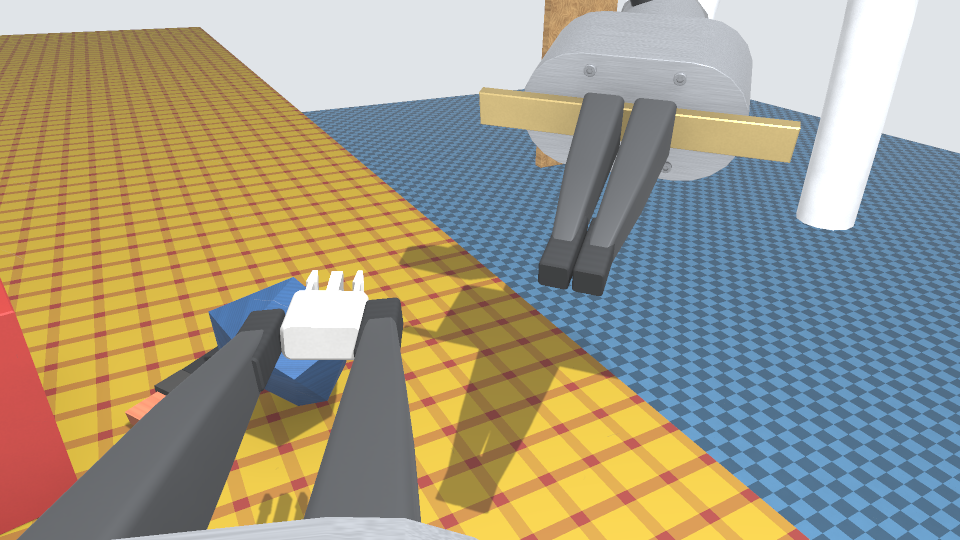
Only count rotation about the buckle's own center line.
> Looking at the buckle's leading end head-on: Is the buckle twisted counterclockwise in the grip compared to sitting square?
Yes

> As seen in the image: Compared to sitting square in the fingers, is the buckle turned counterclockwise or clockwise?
Clockwise

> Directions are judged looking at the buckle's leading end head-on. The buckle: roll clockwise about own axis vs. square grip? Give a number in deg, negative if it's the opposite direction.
-7

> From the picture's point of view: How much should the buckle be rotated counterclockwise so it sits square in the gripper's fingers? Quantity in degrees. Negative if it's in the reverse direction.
7
